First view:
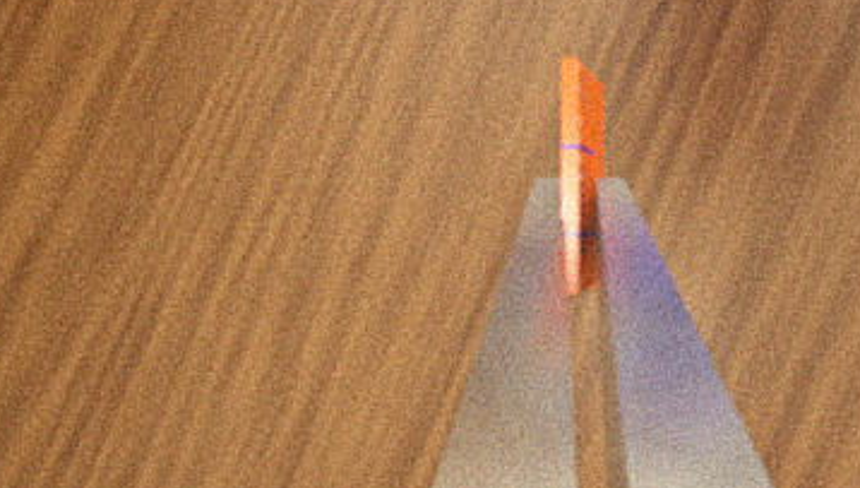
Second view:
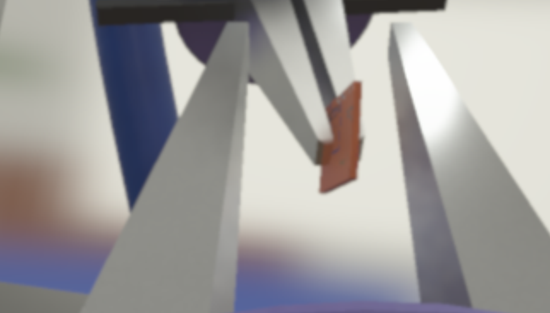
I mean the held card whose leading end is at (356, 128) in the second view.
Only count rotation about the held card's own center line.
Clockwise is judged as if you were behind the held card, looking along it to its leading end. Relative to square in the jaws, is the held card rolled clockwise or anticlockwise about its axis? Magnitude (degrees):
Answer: 12° anticlockwise
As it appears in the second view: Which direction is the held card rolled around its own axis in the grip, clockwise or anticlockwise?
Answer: clockwise
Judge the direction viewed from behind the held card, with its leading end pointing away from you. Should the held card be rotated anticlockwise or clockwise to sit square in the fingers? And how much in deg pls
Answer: 12° clockwise
